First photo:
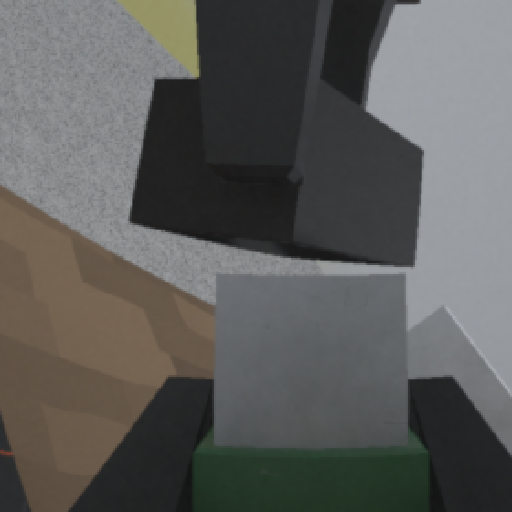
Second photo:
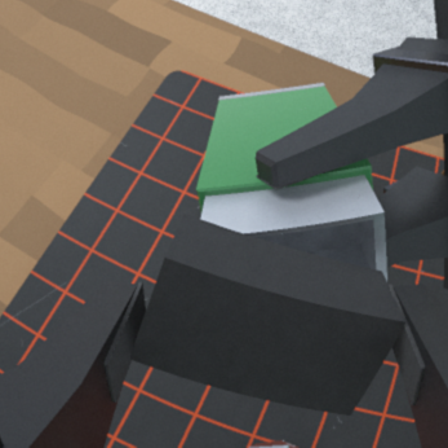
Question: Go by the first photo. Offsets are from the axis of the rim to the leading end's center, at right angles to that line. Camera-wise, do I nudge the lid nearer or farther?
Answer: nearer
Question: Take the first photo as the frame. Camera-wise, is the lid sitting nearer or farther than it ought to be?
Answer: farther
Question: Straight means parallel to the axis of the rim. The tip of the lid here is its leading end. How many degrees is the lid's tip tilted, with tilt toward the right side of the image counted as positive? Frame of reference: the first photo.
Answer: -7°
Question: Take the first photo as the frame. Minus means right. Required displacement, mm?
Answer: -3.4 mm
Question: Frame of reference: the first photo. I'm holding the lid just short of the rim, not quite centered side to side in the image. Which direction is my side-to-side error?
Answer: Leftward.
